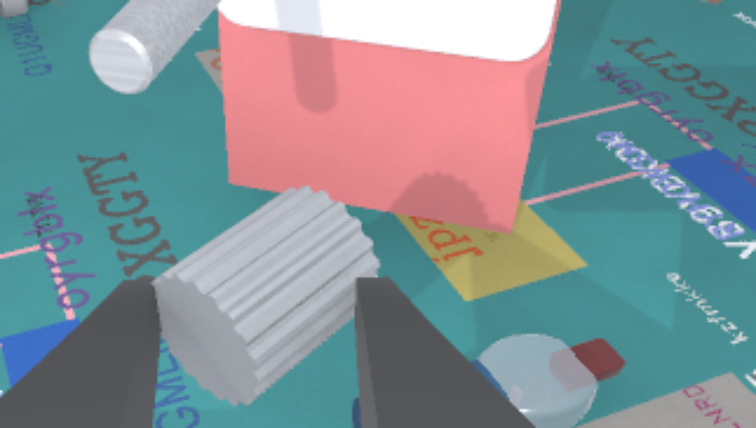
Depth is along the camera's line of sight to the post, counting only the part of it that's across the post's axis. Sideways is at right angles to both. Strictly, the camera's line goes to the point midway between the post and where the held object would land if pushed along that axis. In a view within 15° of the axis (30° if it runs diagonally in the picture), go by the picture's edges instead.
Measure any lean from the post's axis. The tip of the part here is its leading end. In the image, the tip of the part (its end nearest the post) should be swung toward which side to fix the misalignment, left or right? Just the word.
left

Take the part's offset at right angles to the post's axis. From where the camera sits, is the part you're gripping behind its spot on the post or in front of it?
Behind

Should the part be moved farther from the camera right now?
No

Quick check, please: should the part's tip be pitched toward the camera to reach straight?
No

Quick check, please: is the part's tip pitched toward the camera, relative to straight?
Yes

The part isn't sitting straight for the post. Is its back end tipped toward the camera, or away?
Away

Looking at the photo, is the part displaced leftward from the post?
No

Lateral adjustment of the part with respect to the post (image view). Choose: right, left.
Left

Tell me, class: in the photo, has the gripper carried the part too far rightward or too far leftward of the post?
It has carried it too far rightward.
